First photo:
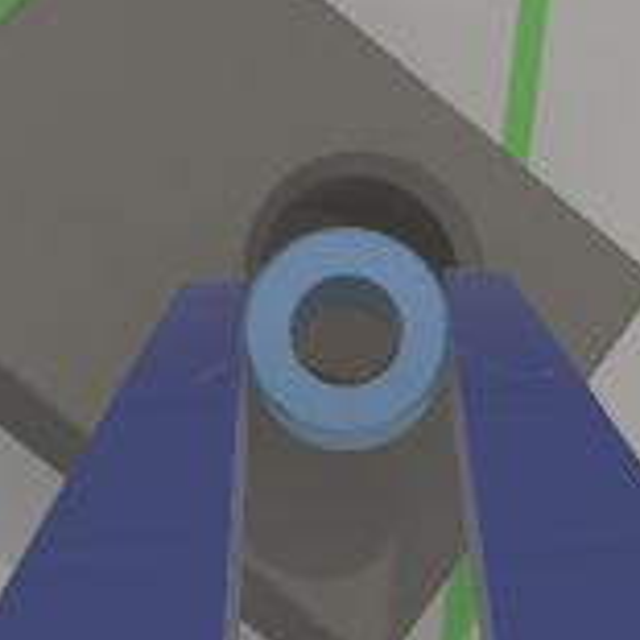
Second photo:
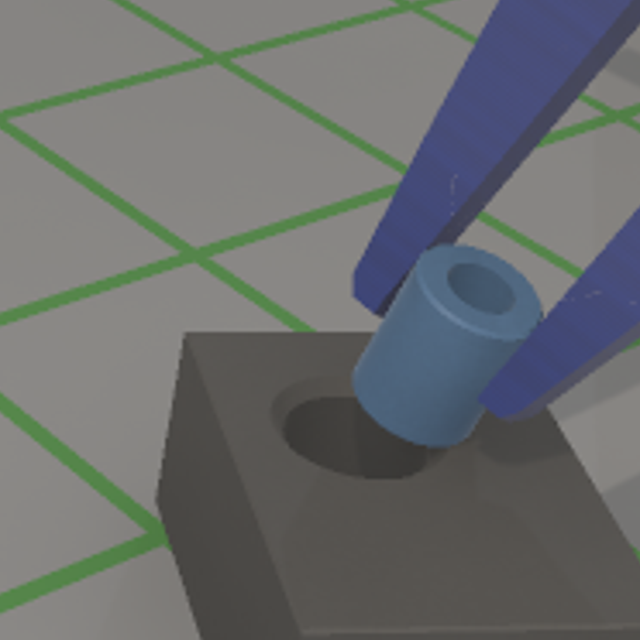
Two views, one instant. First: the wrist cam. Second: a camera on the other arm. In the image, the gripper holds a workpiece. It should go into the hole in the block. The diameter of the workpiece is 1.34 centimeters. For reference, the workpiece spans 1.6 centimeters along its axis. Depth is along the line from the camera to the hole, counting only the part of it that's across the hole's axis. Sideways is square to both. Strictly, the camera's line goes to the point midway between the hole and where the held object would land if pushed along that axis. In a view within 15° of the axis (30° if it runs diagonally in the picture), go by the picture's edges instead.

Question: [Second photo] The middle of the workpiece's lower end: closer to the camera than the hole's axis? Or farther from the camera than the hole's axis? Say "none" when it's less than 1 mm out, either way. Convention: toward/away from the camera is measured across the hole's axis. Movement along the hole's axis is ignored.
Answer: farther

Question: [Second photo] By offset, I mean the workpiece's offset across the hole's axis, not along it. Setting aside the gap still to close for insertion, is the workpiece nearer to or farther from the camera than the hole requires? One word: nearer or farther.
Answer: farther

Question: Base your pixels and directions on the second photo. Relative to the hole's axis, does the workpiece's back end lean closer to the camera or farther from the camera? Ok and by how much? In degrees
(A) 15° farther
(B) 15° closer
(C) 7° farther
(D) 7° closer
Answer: D

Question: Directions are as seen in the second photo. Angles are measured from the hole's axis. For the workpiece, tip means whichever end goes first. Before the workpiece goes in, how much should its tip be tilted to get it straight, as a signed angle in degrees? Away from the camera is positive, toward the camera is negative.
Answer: -7°

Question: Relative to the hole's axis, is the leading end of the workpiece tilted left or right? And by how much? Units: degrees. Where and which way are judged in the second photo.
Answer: 14° left

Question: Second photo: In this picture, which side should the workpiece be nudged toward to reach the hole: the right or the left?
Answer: It should be nudged toward the left.

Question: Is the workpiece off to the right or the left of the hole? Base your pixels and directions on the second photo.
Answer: It's off to the right.

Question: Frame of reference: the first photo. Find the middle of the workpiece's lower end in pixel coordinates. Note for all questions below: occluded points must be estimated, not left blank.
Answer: (347, 354)

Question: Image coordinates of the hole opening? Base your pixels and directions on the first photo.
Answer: (366, 274)

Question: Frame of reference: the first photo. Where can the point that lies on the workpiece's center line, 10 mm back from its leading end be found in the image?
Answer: (346, 339)

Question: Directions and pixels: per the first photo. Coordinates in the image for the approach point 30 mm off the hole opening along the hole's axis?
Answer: (499, 200)

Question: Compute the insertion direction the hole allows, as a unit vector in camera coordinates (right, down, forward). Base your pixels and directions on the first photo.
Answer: [-0.27, 0.20, 0.94]

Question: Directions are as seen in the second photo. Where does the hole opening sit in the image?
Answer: (359, 425)

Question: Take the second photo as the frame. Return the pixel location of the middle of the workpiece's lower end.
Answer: (413, 398)

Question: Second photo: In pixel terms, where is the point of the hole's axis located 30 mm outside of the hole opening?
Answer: (419, 166)

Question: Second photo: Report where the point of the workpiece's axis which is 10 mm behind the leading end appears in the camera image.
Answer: (455, 329)

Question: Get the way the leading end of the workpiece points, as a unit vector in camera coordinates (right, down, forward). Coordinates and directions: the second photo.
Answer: [-0.29, 0.69, 0.67]

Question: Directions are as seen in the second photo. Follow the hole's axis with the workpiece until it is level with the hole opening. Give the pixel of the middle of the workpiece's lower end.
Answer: (409, 413)

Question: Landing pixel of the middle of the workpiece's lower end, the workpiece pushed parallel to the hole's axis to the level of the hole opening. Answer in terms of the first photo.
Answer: (340, 357)

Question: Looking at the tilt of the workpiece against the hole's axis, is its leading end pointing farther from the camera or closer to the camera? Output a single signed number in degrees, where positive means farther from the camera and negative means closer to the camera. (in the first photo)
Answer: 14

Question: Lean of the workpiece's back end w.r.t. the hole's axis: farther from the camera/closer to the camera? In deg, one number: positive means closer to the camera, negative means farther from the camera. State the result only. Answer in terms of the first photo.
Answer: 14

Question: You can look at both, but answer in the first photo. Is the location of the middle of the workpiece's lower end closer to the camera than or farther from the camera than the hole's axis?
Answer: closer

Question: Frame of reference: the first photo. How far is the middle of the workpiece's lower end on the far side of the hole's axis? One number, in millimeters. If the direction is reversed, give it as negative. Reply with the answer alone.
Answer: -4.5
